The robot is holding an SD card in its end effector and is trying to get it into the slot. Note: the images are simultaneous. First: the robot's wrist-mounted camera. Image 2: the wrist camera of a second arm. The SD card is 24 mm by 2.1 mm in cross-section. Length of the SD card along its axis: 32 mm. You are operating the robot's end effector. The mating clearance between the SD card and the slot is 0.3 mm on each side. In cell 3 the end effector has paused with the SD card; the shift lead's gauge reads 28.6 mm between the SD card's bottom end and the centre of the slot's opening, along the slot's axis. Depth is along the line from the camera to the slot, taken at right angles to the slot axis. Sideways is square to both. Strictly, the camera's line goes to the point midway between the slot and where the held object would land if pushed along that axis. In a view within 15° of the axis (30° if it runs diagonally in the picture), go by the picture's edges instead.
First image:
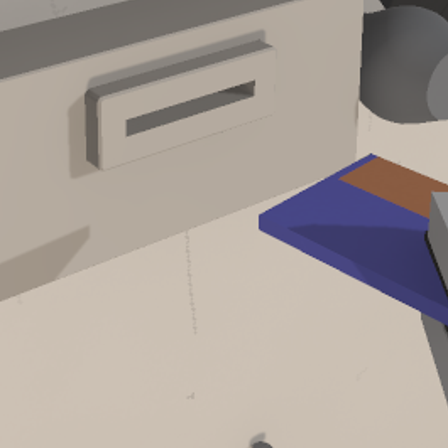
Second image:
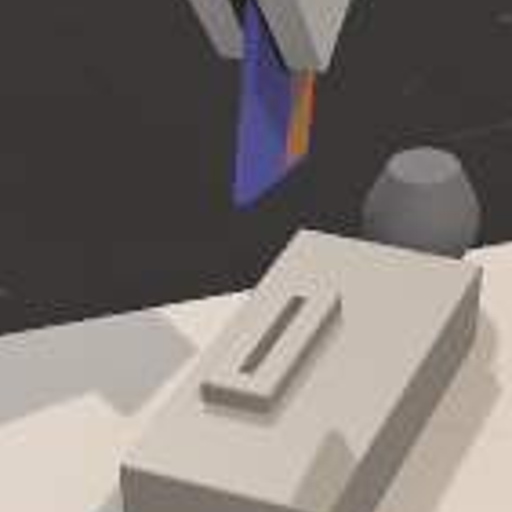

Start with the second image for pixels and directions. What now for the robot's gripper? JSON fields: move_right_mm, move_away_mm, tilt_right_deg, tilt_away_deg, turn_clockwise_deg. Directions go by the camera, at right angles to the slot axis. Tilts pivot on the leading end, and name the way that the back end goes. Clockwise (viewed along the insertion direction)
{"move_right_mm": 0.5, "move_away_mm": 1.3, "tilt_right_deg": -4, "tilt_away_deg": -9, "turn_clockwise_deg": -1}
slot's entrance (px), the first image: (192, 107)
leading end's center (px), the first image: (316, 188)
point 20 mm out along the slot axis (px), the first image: (280, 159)
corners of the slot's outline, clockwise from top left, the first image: (125, 119), (254, 80), (254, 96), (126, 137)
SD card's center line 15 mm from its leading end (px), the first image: (416, 234)
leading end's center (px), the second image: (271, 180)
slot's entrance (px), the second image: (273, 334)
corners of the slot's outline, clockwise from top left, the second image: (293, 295), (308, 298), (252, 375), (237, 371)
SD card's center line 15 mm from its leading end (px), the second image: (278, 81)
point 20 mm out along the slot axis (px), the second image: (274, 225)
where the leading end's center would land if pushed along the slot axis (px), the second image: (270, 338)
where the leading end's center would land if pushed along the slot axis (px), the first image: (185, 110)
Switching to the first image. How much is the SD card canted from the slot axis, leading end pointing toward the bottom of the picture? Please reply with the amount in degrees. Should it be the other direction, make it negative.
+6
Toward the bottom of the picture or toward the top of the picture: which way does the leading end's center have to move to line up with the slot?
up
